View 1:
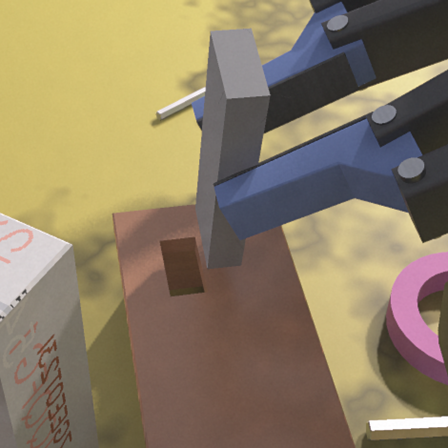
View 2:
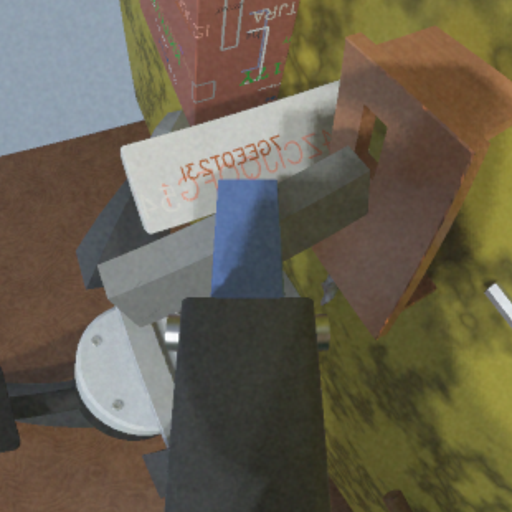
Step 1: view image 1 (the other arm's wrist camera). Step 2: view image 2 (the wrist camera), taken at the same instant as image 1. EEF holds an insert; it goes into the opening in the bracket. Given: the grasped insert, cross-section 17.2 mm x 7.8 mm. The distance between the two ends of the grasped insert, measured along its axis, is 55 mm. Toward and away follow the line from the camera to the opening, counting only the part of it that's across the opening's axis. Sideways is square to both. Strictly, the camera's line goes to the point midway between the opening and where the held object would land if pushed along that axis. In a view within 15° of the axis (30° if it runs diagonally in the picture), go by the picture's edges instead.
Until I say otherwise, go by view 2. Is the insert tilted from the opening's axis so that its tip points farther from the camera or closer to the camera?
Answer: closer
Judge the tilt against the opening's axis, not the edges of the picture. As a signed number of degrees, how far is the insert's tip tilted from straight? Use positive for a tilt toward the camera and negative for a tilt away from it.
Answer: +8°
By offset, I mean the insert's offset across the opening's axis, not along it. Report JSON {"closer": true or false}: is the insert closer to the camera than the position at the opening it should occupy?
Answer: {"closer": true}
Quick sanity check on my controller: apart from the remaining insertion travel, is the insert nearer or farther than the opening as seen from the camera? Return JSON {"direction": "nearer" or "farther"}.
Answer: {"direction": "nearer"}
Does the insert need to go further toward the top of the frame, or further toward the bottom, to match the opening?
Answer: Further toward the top
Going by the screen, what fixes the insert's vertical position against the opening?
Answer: Bring it higher
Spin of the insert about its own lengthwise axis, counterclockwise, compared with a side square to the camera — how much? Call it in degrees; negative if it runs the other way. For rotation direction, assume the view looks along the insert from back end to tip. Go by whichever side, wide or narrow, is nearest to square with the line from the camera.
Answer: 29
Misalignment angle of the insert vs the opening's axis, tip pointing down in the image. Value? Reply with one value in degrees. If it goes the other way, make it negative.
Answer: -6
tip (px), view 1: (217, 236)
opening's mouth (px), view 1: (183, 265)
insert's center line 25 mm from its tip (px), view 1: (226, 167)
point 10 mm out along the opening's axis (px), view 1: (182, 235)
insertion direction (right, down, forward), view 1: [-0.02, 0.71, 0.71]
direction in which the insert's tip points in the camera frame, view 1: [-0.07, 0.57, 0.82]
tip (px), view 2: (358, 181)
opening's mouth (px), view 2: (369, 143)
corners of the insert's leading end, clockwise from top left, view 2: (348, 145), (370, 170), (367, 213), (348, 190)
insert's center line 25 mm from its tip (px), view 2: (254, 237)
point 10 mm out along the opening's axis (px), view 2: (333, 158)
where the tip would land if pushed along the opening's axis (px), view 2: (389, 166)
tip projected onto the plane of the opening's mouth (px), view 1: (216, 262)
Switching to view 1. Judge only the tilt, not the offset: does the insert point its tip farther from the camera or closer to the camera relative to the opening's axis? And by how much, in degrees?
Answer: 10° farther
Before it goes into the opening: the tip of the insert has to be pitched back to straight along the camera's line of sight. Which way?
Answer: Toward the lens
